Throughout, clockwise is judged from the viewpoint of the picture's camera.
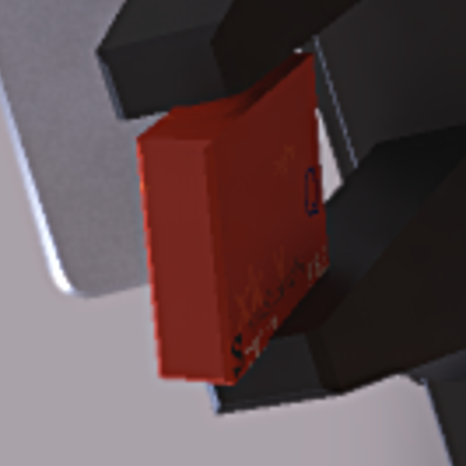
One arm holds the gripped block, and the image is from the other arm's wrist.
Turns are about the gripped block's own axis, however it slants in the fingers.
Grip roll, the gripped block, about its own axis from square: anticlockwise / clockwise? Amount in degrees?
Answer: clockwise, 14 degrees
